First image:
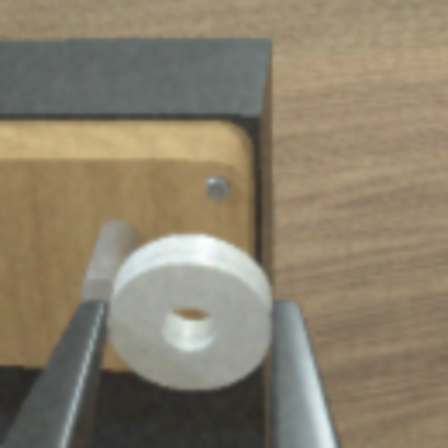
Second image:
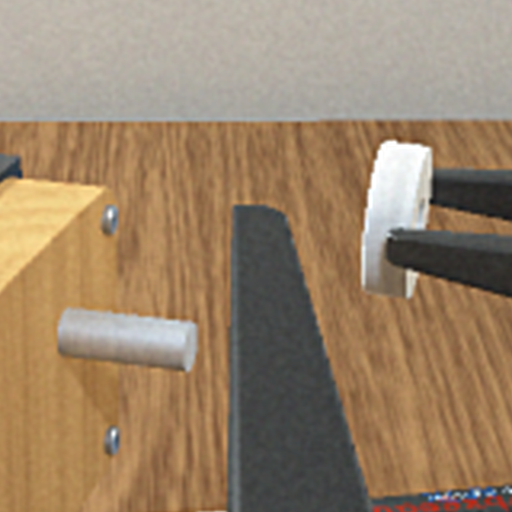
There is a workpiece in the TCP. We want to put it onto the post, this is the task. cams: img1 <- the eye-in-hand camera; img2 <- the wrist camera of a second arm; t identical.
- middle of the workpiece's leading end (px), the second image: x=375, y=217
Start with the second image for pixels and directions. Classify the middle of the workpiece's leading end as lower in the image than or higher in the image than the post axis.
higher
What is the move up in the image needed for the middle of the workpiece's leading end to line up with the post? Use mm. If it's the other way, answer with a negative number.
-23.0
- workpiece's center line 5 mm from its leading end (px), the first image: x=190, y=321
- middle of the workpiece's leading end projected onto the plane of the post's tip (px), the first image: x=209, y=218
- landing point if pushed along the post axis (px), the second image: x=227, y=202
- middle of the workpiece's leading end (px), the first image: x=192, y=300
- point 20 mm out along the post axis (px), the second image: x=318, y=362
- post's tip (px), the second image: x=190, y=347
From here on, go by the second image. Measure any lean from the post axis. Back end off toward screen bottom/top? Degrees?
Toward screen bottom, 1.8°
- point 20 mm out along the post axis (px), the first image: x=78, y=364
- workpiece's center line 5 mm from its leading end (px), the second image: x=406, y=221
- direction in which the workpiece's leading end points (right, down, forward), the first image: [0.00, -0.60, 0.80]
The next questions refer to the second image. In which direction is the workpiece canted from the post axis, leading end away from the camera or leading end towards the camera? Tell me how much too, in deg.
3.2° towards
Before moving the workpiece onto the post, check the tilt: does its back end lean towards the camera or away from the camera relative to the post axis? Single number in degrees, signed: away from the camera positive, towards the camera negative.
3.2
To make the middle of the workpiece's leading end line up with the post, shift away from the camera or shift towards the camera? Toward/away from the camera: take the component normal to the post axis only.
towards
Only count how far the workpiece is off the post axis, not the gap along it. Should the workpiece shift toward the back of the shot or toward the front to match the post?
Toward the front
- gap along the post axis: 23.9 mm
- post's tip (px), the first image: x=100, y=295
